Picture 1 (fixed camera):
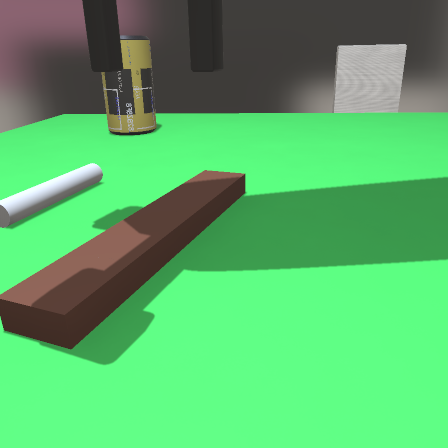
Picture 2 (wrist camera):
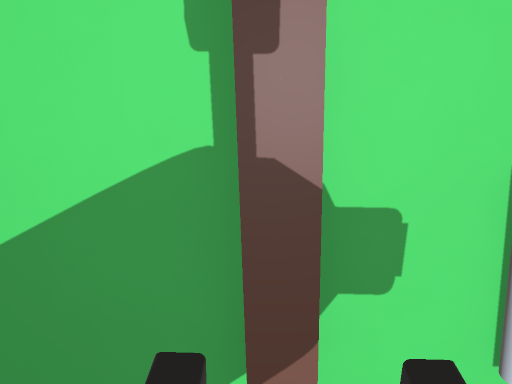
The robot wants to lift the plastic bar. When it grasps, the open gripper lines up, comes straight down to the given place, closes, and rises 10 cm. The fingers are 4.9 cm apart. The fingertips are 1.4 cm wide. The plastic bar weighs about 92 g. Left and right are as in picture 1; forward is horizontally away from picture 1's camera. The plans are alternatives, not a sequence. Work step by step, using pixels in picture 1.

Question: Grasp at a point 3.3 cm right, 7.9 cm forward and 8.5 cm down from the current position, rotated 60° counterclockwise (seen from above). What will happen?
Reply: Open fingertips: (195, 187) and (246, 175)
Their height above the table: 0.8 cm
Way in: a finger hits the plastic bar at (184, 183).
Answer: A finger hits the plastic bar on the way in.

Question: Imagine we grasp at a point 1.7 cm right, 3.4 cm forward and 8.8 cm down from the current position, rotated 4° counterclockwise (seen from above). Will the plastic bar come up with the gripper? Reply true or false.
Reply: Open fingertips: (165, 202) and (231, 209)
Their height above the table: 0.5 cm
Way in: clear.
The fingers overlap it by 1.1 cm from their tips.
Width at the pads: 3.3 cm
Once gripped, the pads press on it head-on.
Weight: about 92 g
Center of mass: (162, 227), 4.9 cm horizontally from the middle of where it's gripped
The pads can hold that.
Answer: true

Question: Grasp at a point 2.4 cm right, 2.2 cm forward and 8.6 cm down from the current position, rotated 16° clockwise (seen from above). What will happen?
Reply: Open fingertips: (180, 201) and (236, 216)
Their height above the table: 0.7 cm
Way in: a finger hits the plastic bar at (184, 187).
Answer: A finger hits the plastic bar on the way in.

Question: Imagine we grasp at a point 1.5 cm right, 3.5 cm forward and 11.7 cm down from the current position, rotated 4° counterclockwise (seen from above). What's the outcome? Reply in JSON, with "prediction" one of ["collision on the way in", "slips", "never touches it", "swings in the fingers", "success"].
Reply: Open fingertips: (165, 239) and (229, 247)
Their height above the table: -2.5 cm
Way in: a finger hits the table at (165, 205).
Answer: {"prediction": "collision on the way in"}
